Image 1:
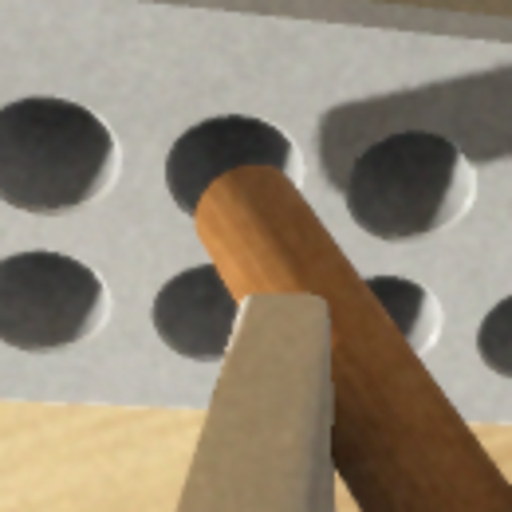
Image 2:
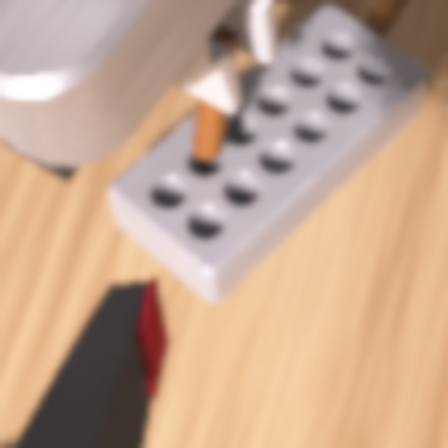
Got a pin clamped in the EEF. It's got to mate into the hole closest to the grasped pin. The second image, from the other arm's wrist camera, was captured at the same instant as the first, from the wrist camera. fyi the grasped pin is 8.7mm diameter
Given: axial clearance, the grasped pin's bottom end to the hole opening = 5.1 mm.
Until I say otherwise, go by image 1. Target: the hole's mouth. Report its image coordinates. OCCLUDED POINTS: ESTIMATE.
(235, 173)
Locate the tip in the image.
(247, 212)
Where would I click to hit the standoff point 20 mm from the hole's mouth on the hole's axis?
(246, 328)
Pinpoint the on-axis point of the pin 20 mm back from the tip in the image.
(344, 360)
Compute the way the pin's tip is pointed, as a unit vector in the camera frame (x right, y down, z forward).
[-0.42, -0.58, 0.69]
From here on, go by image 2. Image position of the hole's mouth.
(205, 161)
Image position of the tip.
(207, 150)
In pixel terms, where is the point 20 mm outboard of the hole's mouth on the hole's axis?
(201, 119)
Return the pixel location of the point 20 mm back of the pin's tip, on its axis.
(214, 94)
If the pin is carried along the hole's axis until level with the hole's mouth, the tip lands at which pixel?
(207, 160)
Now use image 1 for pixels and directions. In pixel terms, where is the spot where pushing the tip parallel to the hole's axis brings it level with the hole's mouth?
(245, 177)
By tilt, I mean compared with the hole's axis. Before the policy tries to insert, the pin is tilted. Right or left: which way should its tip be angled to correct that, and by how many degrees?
Right, 17 degrees
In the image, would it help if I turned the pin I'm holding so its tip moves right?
Yes
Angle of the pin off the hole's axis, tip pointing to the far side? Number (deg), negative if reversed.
1
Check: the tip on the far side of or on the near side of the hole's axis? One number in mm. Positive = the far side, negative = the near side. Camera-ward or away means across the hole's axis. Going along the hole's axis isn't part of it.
0.5
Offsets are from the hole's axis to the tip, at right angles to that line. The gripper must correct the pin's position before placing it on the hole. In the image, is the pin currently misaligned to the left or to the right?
To the right
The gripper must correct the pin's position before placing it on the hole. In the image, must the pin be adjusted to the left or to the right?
To the left
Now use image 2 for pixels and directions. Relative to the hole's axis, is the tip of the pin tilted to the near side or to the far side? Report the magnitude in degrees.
14° to the near side
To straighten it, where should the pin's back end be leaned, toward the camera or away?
It should be leaned toward the camera.
